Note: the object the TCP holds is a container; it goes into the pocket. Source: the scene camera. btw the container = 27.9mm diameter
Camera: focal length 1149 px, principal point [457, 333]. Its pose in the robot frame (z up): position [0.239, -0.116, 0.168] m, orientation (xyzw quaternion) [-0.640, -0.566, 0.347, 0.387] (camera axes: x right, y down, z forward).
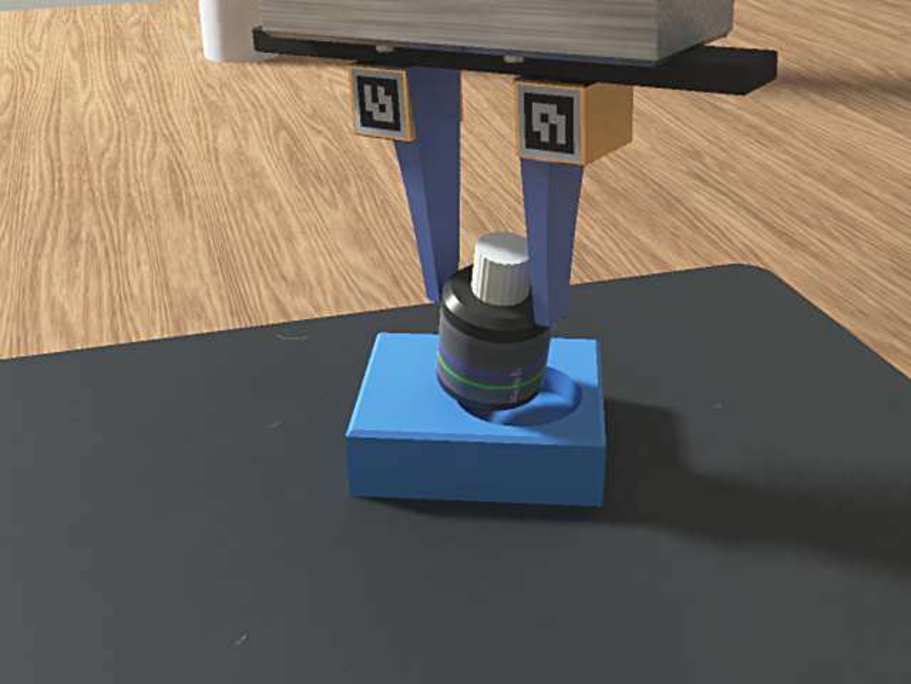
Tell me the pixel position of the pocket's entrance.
[518, 392]

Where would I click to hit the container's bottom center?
[489, 380]

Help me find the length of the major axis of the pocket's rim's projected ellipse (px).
127 px

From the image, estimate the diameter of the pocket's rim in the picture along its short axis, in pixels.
64 px

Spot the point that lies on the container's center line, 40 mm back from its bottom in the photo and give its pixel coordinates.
[504, 251]

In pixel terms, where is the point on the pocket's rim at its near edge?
[518, 426]

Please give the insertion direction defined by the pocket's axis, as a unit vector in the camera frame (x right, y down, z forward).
[0.01, 0.89, 0.46]

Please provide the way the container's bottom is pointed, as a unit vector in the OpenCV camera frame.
[-0.07, 0.79, 0.61]

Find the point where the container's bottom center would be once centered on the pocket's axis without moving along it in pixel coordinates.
[518, 384]

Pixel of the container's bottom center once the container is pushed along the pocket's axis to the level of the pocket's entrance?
[489, 388]

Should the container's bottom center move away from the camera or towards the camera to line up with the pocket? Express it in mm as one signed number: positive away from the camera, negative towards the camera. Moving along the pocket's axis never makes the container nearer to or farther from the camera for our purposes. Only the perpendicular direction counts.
-1.8

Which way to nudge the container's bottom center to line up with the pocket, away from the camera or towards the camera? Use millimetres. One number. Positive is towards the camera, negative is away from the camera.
1.8

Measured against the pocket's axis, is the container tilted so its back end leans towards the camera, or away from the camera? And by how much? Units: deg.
Towards, 10 degrees

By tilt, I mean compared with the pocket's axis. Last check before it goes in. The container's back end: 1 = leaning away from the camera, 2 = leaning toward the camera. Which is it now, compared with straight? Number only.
2

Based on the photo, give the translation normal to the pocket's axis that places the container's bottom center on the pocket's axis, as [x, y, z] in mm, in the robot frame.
[3.0, 7.1, 0.0]

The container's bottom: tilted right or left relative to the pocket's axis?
Left

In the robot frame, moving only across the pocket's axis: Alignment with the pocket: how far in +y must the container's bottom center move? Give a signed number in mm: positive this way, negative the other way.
7.1

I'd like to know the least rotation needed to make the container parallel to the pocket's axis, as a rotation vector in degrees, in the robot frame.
[3, -11, 0]
